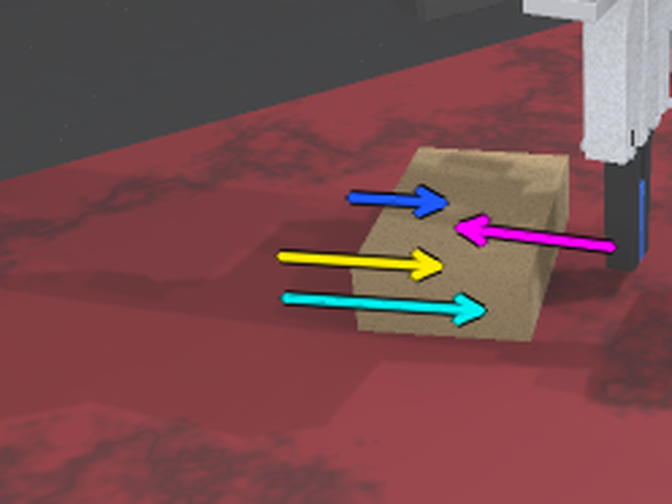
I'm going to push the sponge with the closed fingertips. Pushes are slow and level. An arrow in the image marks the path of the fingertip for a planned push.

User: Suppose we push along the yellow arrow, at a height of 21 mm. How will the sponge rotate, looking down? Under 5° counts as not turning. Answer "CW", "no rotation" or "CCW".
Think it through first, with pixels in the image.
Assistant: The push goes from [281, 256] to [437, 266].
In the image, it goes mostly right.
The center of mass is at [470, 237]. Projected to the push's height, it's at [469, 220].
The push's line passes below the center of mass.
Pushing right, below the center of mass, turns it counterclockwise.
Answer: CCW
